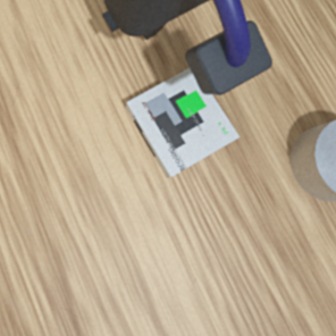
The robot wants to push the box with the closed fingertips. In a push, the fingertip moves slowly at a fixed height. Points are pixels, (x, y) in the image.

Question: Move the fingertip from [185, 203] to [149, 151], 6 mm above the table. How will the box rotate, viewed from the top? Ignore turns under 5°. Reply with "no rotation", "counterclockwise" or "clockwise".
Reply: clockwise
